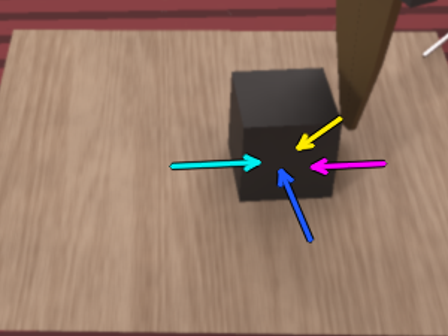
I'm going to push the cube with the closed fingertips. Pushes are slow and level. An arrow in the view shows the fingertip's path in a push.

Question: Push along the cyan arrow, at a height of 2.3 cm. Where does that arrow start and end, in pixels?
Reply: From (172, 166) to (257, 162)

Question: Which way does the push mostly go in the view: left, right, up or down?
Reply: right

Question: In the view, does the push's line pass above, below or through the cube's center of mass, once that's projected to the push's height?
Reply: Below it

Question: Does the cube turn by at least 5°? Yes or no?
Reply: Yes
